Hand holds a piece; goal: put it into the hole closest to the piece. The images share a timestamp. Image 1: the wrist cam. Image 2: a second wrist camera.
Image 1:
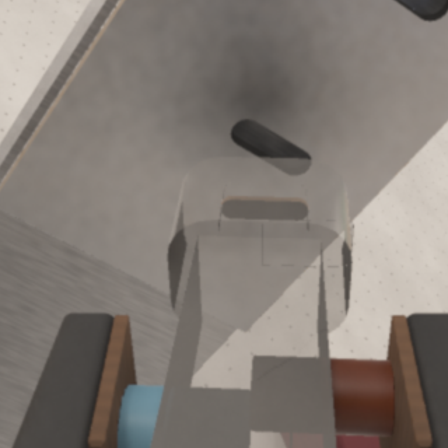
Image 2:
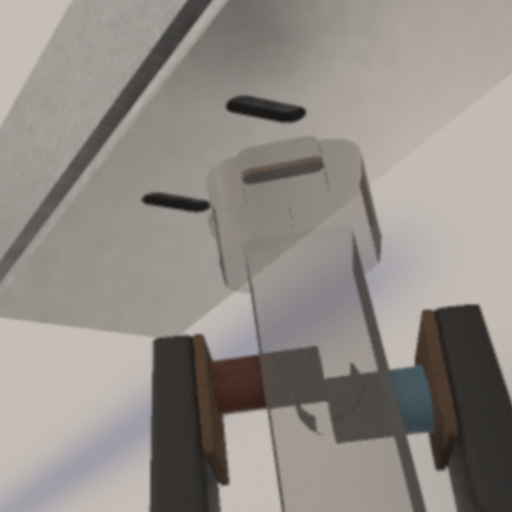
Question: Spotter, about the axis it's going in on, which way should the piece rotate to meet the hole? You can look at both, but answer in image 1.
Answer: Clockwise
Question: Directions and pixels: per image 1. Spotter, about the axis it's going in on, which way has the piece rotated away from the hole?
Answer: Counterclockwise
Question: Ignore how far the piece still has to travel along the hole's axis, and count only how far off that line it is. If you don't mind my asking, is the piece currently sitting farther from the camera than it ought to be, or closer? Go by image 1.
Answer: farther
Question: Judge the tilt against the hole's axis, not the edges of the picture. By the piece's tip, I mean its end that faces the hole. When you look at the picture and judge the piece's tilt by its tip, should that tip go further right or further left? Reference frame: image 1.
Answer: The tip should go further left.
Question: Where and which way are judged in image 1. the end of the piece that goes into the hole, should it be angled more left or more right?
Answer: left
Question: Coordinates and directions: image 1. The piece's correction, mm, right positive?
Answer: 0.9 mm
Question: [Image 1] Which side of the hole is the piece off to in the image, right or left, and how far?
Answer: Left, 0.9 mm
